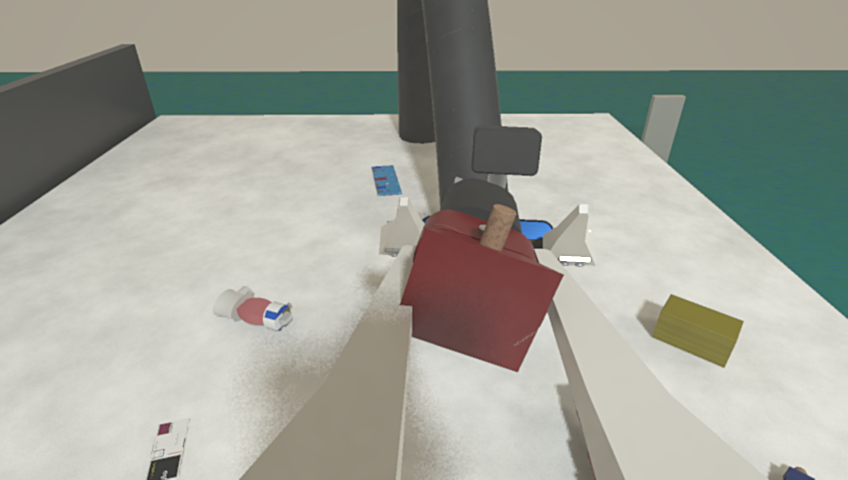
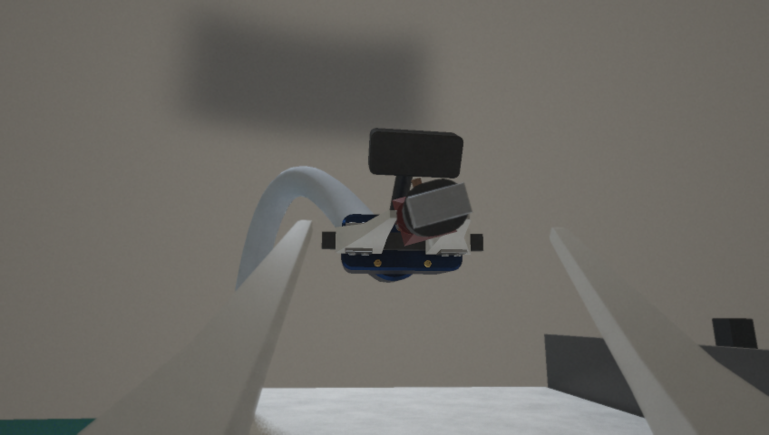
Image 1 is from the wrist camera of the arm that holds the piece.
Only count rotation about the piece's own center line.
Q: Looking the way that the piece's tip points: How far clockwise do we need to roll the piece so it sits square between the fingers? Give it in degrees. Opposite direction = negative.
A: -16.0

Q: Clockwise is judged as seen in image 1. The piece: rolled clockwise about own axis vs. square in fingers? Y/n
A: yes

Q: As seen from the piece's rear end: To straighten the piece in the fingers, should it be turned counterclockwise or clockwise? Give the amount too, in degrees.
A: 16.0° counterclockwise

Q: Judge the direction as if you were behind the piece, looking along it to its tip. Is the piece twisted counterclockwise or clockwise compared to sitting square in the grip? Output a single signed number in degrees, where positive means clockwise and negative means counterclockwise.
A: 16.0
